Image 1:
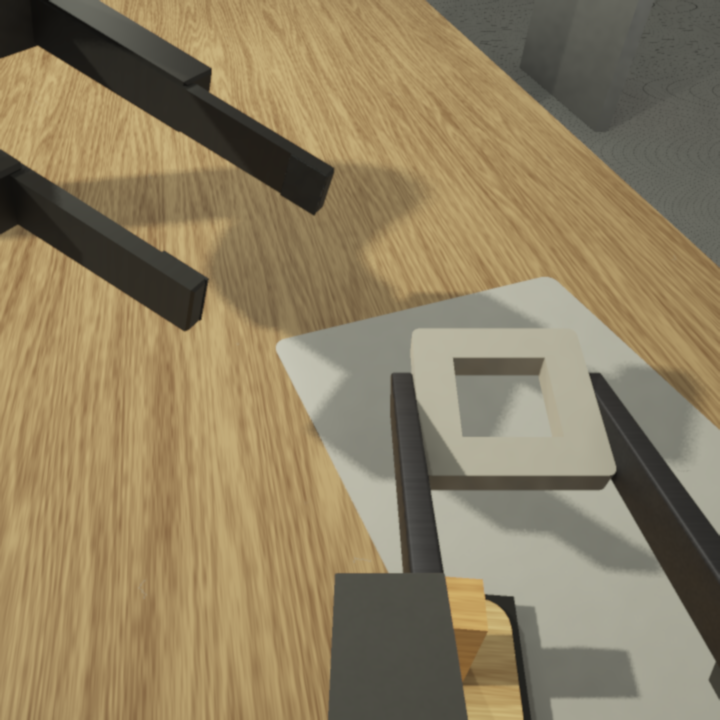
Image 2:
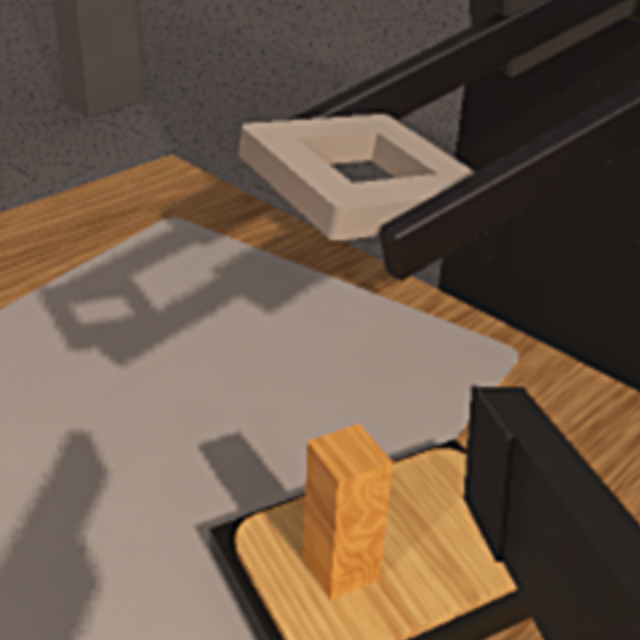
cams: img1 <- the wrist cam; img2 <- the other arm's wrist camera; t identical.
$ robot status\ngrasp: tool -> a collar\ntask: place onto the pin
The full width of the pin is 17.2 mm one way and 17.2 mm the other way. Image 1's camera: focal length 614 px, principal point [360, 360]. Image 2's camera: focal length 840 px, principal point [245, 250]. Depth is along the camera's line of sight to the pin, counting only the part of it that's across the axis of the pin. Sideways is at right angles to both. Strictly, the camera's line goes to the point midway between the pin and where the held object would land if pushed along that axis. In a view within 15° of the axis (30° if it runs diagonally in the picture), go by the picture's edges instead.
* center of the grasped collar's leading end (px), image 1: [500, 412]
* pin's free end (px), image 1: [459, 602]
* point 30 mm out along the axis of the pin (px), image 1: [477, 555]
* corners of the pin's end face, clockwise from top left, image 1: [431, 575], [482, 579], [488, 630], [434, 626]
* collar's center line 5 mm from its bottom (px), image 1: [504, 400]
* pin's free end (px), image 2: [349, 451]
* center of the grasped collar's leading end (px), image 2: [359, 185]
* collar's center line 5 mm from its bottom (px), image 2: [364, 164]
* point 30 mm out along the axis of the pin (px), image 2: [355, 365]
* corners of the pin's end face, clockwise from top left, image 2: [307, 440], [359, 423], [393, 461], [338, 482]
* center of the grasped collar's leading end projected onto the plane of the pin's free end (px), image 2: [340, 470]
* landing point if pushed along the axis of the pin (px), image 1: [442, 583]
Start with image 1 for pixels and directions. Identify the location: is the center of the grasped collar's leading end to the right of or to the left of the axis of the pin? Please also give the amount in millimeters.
left, 7.0 mm
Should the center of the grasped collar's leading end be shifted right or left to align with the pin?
right
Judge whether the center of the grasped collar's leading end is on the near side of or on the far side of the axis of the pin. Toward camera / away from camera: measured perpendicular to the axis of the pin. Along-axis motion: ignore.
far side
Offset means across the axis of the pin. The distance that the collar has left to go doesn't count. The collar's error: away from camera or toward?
Away from the camera.
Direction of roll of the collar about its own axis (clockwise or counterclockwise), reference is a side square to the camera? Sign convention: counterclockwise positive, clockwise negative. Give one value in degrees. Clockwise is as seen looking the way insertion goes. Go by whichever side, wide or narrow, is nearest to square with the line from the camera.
+22
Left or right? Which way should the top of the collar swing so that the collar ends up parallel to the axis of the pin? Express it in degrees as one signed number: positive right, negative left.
0
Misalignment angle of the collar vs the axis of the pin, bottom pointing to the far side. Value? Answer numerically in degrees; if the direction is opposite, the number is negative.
+9
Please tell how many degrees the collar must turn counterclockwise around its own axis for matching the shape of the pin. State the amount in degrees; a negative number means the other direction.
-3
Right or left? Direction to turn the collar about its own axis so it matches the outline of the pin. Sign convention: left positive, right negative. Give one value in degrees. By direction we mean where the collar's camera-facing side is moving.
+3
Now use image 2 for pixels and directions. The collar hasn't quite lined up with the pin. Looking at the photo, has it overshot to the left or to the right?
It has overshot to the left.
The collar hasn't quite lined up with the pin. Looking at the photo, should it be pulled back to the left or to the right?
It should be pulled back to the right.
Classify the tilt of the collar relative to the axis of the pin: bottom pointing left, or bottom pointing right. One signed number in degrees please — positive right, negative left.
-8
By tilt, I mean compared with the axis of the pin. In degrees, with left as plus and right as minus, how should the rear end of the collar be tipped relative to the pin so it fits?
+8°
